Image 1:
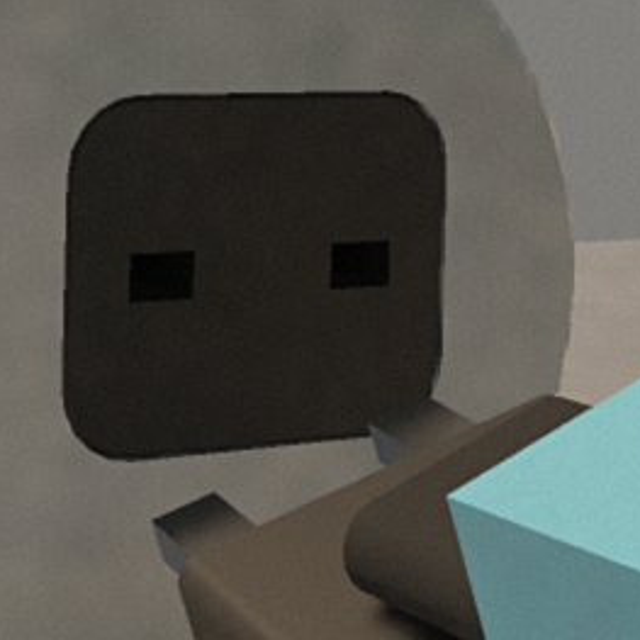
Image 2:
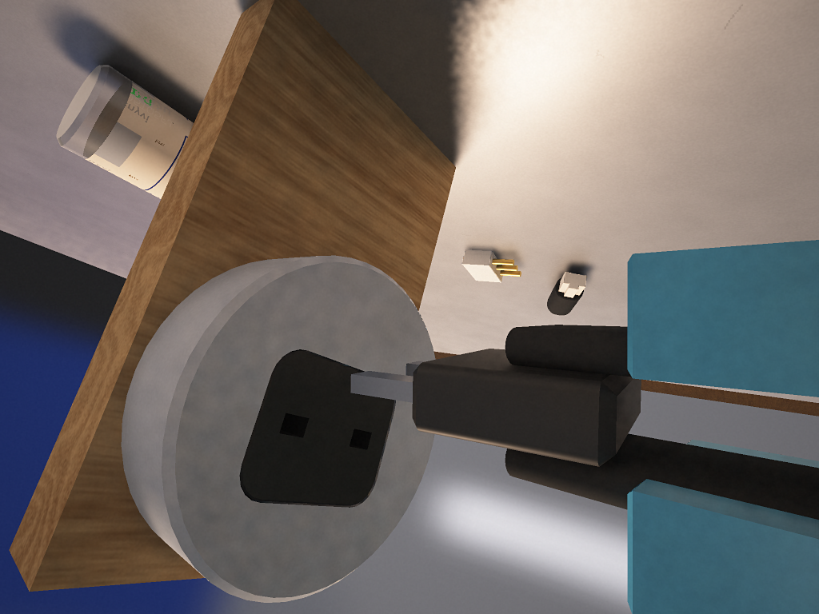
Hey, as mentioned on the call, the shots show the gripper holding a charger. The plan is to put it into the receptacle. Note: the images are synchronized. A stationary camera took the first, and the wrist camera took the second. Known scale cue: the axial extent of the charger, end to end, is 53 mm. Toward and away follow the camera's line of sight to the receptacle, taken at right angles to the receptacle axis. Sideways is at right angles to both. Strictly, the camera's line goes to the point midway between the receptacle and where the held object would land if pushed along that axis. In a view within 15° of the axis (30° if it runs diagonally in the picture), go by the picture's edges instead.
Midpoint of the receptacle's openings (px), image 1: (263, 270)
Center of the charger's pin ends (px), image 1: (295, 474)
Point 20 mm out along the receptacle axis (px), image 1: (382, 304)
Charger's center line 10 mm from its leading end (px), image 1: (343, 509)
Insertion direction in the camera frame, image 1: [-0.47, 0.00, 0.88]
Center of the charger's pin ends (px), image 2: (387, 374)
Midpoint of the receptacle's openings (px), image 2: (330, 433)
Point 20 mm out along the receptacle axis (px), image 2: (389, 452)
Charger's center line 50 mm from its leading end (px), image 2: (609, 403)
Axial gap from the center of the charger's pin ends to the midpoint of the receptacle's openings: 10.9 mm
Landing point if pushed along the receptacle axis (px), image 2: (356, 369)
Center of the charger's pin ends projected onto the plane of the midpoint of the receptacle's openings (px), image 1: (234, 448)

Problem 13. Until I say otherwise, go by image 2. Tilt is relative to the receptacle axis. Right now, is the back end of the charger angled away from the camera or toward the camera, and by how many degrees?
Away from the camera, 8 degrees

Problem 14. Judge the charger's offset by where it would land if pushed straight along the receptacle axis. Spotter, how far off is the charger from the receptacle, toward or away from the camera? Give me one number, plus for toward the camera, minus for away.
-3.2 mm

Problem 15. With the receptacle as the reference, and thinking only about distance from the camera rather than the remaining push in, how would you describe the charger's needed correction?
Closer to the camera

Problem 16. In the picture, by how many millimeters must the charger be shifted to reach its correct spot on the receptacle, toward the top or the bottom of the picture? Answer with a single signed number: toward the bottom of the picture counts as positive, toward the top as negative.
+16.6 mm

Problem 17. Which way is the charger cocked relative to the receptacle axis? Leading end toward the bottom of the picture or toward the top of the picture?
Down

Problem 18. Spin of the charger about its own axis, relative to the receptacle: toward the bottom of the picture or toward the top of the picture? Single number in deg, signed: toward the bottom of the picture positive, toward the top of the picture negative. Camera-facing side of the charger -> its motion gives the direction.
20

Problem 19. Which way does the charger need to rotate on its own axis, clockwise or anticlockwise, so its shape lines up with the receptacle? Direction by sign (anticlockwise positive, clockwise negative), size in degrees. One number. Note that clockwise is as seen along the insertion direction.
-20

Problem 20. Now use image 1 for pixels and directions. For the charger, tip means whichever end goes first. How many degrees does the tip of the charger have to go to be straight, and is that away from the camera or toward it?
6°, toward the camera
